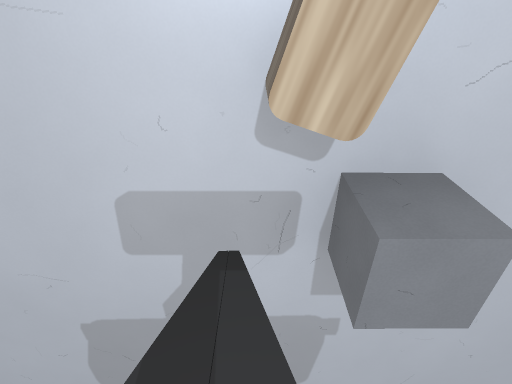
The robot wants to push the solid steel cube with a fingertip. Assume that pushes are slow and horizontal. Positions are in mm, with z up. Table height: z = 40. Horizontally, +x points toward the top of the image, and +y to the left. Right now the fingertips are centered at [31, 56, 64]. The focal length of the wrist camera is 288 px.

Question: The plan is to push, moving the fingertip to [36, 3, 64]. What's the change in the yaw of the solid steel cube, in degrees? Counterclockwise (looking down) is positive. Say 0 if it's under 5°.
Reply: 0

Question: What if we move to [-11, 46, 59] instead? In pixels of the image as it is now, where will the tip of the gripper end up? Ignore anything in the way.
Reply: [257, 328]

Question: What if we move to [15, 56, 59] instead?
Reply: [233, 286]

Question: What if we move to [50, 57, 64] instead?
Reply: [222, 223]
